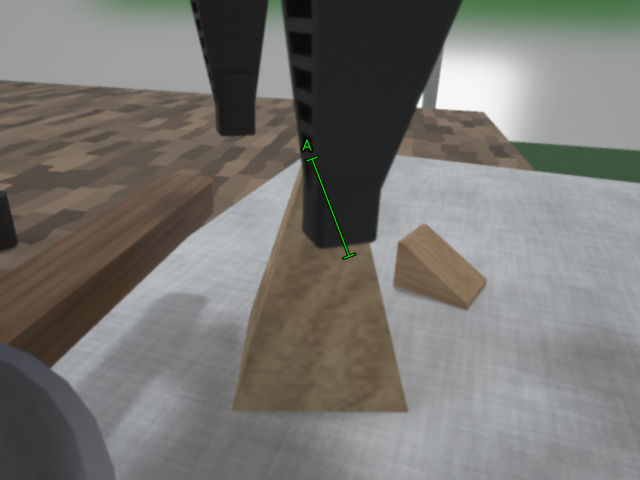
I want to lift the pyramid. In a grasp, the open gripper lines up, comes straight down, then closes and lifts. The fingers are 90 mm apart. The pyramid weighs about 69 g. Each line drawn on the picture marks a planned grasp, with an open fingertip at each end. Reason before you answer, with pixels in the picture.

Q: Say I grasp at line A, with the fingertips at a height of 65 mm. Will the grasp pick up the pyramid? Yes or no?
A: Open fingertips: (312, 158) and (349, 256)
Way in: clear.
The fingers overlap it by 21 mm from their tips.
Width at the pads: 21 mm
Once gripped, the pads press on it about 15° from head-on.
Weight: about 69 g
Center of mass: (321, 299), 0 mm horizontally from the middle of where it's gripped
The pads can hold that.
Answer: Yes
